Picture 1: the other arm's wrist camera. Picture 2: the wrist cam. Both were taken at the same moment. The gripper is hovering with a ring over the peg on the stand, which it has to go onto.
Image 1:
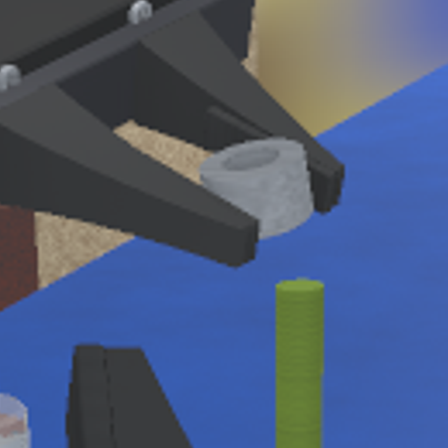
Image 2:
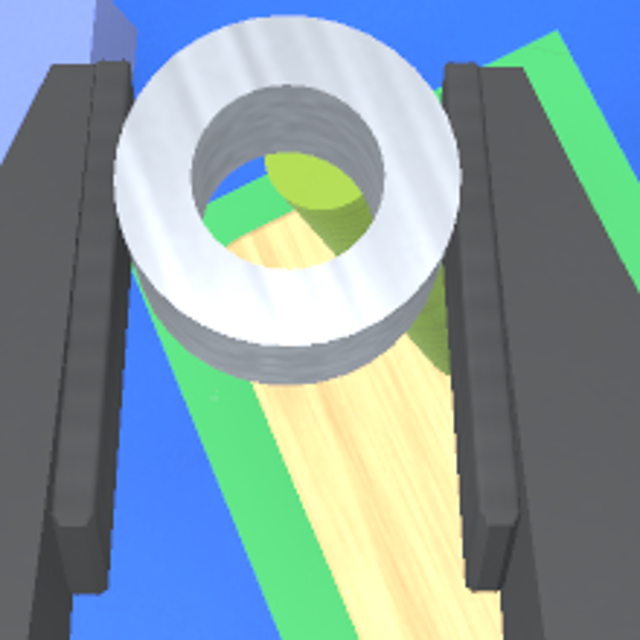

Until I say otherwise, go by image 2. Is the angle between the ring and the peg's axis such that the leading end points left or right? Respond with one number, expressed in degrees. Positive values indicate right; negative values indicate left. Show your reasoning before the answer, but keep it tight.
Leading end at x=287, y=234
10 mm back along its center line: x=288, y=182
If it were straight, that would be at x=241, y=185
The difference has a component of 45.2 px right
At about 18.51 px/mm, that's 45.2 / 18.51 = 2.4 mm
Its upper end leans asin(2.4 / 10) = 14° that way, so its leading end points left
So: -14

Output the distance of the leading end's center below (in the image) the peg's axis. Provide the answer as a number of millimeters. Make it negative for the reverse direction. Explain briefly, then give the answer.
Leading end at x=287, y=234, peg at x=324, y=149
Gap along the axis ≈ 10.6 mm
Pushed straight on, it lands at x=328, y=276
Its miss has a component of 127.5 px down in the image
Scale that way ≈ 14.86 px/mm
Offset = 127.5 / 14.86 = 8.6 mm
So: 8.6

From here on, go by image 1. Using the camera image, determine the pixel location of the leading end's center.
x=261, y=219

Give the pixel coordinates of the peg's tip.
x=299, y=285

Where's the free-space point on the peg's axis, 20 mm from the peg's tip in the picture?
x=300, y=169

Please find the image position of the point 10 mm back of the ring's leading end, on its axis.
x=251, y=165

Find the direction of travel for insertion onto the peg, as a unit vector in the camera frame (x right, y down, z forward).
[0.07, 0.93, 0.36]

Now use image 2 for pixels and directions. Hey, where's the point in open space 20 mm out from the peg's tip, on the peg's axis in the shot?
x=242, y=37

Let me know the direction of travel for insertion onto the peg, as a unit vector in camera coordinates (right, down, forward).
[0.21, 0.27, 0.94]

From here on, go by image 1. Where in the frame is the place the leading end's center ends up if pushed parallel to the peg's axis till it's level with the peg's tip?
x=261, y=278
